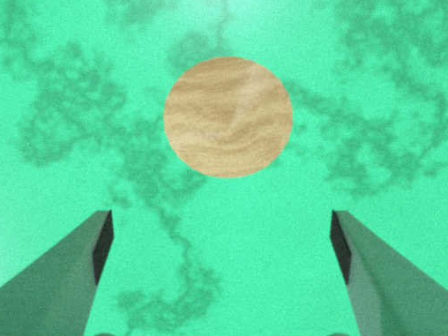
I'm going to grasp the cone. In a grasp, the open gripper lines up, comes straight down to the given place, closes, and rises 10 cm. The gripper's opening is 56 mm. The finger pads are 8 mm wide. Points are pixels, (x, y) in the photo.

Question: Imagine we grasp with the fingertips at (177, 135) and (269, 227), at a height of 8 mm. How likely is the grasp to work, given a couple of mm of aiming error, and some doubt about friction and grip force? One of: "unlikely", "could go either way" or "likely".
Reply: unlikely
